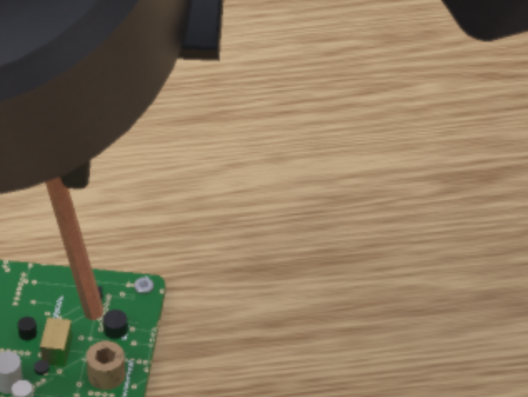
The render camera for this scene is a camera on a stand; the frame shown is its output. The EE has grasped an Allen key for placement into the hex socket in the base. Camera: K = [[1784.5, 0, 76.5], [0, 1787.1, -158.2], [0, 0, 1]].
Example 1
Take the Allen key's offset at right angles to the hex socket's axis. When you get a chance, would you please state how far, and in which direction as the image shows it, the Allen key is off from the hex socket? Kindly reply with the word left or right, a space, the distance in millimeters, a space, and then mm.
left 1.7 mm
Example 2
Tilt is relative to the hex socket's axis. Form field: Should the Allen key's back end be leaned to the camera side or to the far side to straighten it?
The back end should be leaned 7° to the camera side.
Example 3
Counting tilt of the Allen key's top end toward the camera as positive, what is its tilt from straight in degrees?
-7°
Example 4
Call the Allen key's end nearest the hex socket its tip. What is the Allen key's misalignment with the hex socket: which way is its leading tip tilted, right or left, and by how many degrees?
Right, 9 degrees
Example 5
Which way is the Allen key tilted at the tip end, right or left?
Right
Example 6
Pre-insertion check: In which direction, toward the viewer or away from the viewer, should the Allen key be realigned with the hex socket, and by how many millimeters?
Away from the viewer, 1.7 mm
